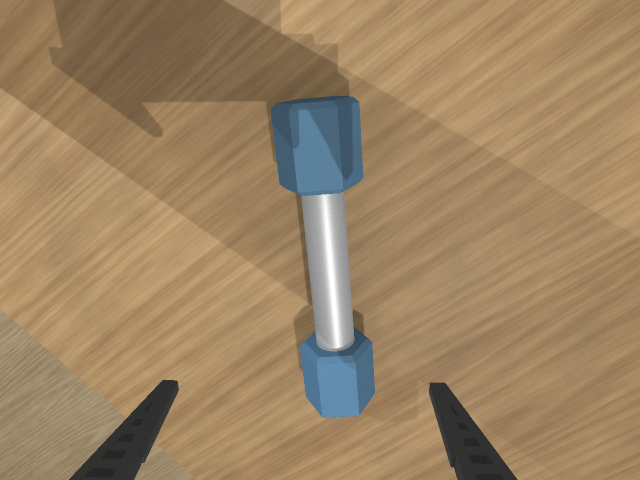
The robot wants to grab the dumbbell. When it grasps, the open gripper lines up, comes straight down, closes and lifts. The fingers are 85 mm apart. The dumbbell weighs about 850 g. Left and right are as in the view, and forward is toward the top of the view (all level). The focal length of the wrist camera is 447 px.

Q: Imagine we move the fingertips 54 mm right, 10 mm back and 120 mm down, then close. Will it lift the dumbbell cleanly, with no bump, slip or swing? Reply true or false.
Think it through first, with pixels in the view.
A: Open fingertips: [335, 267] and [479, 267]
Their height above the table: 18 mm
Way in: a finger hits the dumbbell at [329, 280].
Answer: false

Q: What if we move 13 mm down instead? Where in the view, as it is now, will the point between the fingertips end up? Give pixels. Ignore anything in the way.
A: [304, 362]

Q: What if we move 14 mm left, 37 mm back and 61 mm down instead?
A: [282, 364]
